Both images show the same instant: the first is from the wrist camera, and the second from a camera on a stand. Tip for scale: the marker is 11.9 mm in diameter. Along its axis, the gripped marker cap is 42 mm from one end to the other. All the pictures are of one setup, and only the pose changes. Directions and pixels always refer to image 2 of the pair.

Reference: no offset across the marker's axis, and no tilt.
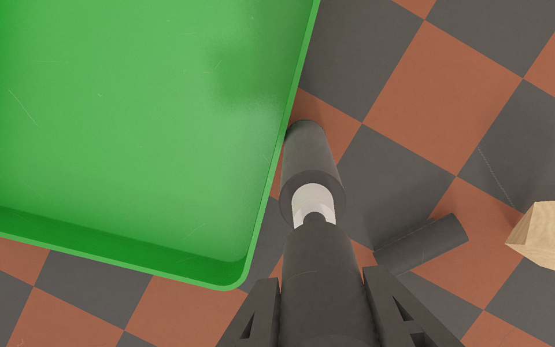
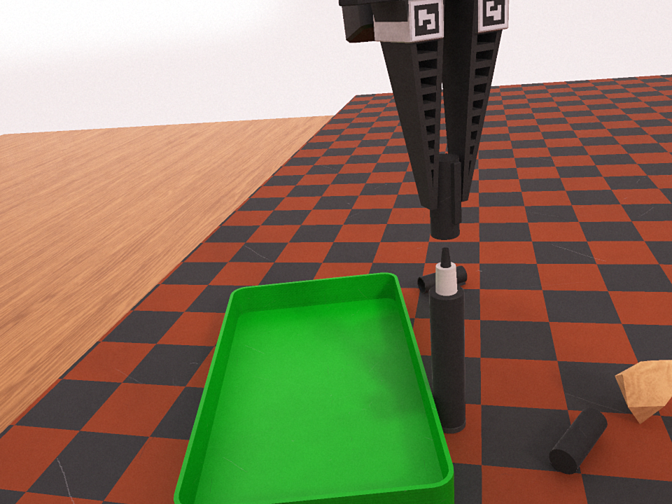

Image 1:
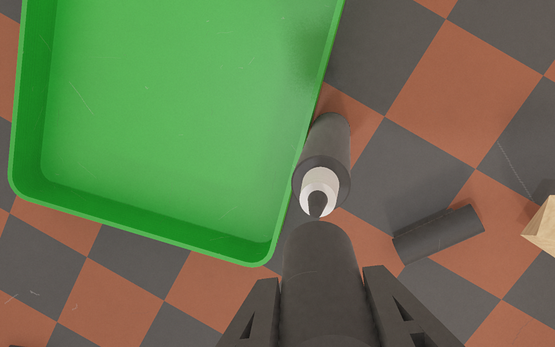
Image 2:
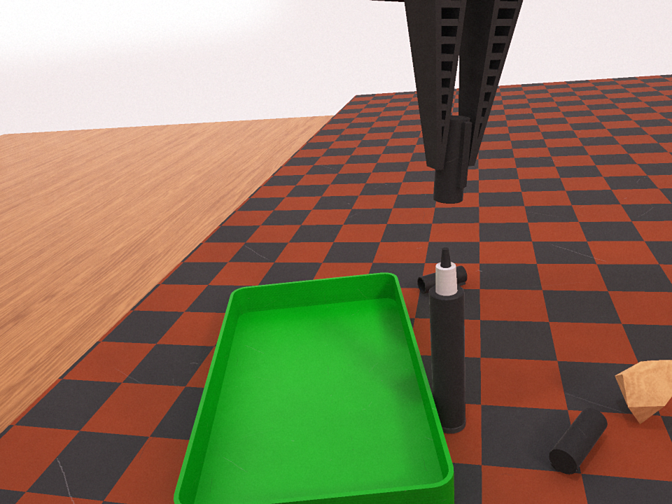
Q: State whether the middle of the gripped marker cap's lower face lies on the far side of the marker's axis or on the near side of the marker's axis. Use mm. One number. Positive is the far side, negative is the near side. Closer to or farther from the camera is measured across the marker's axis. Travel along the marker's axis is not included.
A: 2
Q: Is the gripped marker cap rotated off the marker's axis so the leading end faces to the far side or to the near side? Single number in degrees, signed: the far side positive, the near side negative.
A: -3.2
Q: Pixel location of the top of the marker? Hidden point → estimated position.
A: [445, 248]
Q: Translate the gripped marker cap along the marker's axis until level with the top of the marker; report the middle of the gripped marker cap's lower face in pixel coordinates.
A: [448, 247]
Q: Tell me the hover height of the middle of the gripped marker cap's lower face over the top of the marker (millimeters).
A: 27 mm

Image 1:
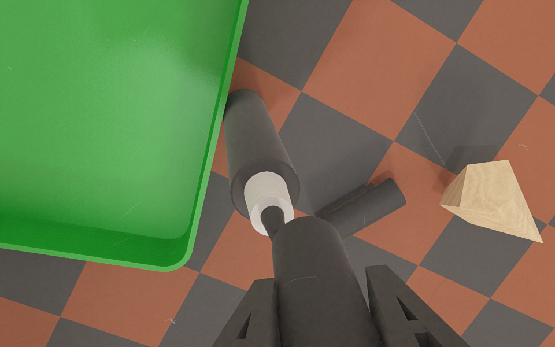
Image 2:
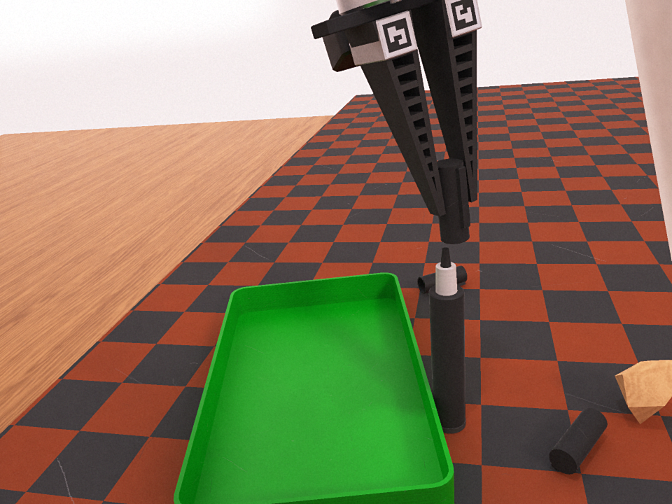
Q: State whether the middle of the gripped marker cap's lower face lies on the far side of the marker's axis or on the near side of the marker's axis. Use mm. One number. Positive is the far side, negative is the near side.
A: 2
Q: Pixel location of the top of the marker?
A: [445, 248]
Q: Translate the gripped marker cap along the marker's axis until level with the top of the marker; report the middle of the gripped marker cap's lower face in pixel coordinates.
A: [455, 246]
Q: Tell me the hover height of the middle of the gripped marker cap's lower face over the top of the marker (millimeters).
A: 5 mm

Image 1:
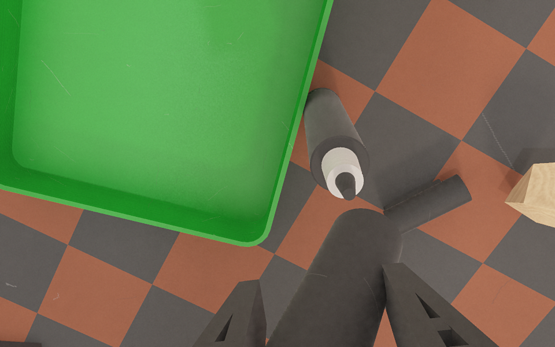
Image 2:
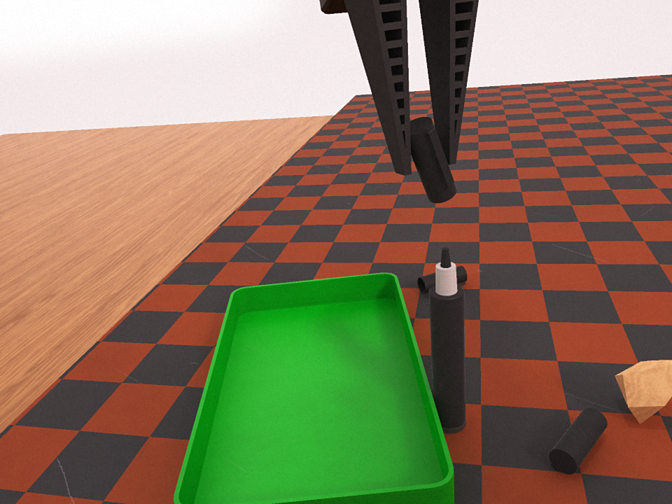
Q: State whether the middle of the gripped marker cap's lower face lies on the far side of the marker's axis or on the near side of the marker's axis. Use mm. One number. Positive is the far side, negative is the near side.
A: 2
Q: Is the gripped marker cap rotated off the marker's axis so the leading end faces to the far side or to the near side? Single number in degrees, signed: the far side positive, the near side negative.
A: 16.3
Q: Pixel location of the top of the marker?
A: [445, 248]
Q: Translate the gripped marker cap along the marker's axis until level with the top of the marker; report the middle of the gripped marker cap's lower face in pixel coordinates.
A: [443, 247]
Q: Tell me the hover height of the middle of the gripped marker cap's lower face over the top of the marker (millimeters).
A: 30 mm

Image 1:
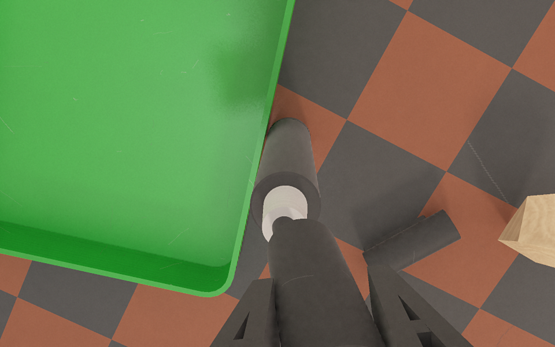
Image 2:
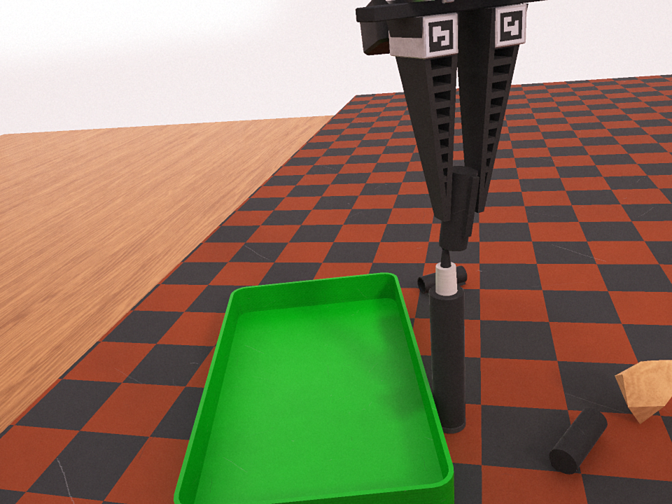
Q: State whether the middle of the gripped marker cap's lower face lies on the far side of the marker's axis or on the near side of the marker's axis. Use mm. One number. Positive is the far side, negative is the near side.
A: 1
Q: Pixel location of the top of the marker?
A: [445, 248]
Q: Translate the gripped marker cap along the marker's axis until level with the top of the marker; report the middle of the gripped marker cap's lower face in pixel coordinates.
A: [452, 247]
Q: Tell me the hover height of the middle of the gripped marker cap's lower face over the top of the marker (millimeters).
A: 1 mm
